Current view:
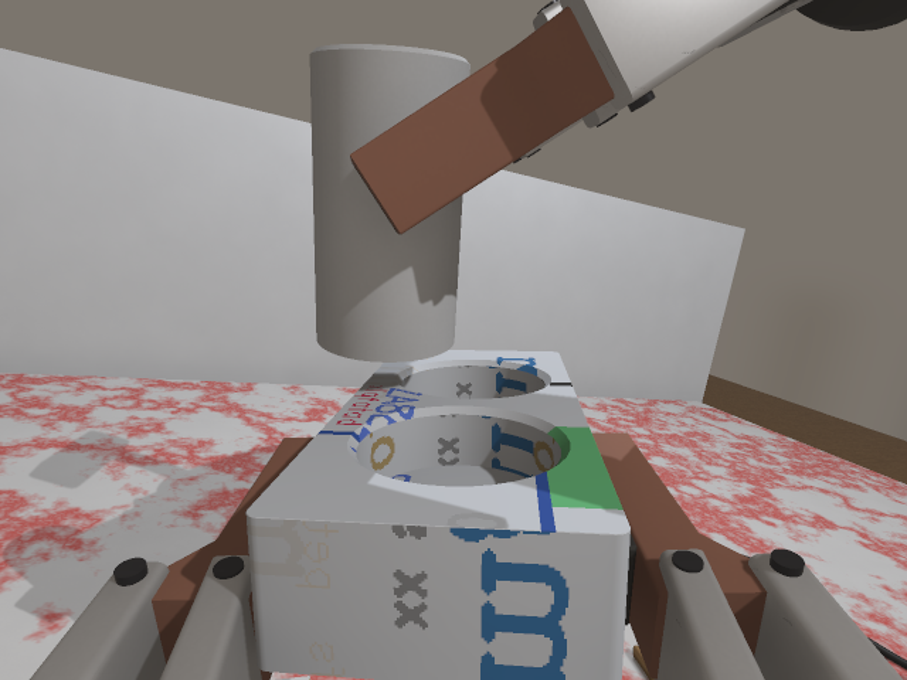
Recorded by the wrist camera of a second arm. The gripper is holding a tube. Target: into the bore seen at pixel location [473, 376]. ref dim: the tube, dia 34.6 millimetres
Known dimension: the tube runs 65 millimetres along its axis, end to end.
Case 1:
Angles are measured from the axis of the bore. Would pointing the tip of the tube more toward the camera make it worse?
No
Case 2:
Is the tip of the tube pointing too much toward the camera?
No
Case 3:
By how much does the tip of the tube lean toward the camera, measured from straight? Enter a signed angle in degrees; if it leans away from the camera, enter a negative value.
-8°
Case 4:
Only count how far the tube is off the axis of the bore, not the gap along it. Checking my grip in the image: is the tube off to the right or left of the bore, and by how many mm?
Left, 22 mm
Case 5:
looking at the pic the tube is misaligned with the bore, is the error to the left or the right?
to the left
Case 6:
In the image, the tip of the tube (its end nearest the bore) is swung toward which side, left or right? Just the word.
left
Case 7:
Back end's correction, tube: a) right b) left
b
